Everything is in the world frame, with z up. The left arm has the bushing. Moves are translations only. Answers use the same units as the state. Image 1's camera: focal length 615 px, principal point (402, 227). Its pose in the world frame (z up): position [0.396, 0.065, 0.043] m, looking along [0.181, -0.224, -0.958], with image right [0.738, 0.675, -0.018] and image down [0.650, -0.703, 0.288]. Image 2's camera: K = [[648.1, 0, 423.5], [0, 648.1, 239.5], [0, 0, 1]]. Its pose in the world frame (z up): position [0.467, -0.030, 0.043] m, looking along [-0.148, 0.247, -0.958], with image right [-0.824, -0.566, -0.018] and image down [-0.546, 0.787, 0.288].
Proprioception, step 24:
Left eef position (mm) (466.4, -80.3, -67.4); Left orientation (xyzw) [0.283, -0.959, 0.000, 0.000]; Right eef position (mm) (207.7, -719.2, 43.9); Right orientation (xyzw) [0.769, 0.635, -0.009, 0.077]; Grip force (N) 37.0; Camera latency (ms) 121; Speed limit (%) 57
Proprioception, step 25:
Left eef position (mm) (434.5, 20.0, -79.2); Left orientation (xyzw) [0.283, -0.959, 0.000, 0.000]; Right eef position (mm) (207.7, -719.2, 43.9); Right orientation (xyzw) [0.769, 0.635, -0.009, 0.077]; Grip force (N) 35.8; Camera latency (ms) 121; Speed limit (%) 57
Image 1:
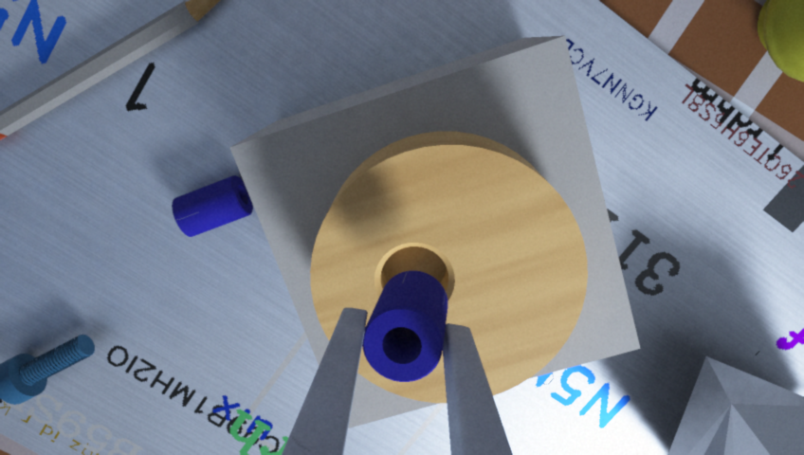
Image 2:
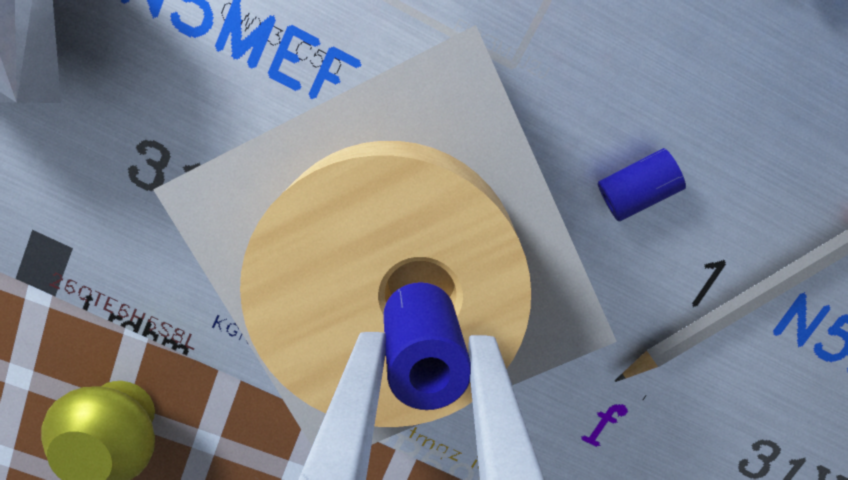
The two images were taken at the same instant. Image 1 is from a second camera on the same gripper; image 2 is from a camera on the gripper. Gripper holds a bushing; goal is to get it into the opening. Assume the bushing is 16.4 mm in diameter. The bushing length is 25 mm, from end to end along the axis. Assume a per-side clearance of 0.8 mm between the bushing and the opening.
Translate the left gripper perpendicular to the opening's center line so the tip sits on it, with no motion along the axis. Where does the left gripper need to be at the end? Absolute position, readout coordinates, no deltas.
(434.2, 20.6, -79.2)
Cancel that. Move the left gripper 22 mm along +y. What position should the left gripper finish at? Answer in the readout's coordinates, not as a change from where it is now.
(434.5, 42.0, -79.2)
